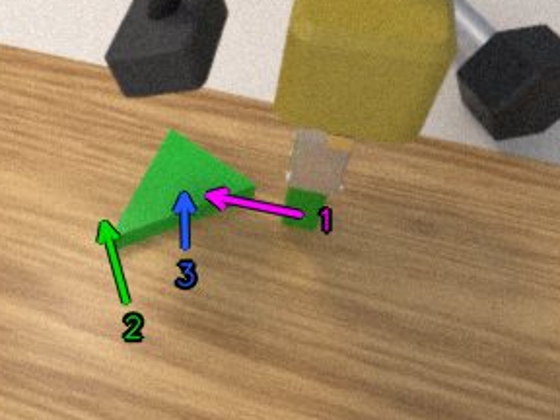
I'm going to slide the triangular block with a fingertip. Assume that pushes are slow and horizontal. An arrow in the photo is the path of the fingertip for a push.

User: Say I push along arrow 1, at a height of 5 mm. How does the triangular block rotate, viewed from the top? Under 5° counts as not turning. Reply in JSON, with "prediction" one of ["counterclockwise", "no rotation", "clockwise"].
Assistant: {"prediction": "counterclockwise"}
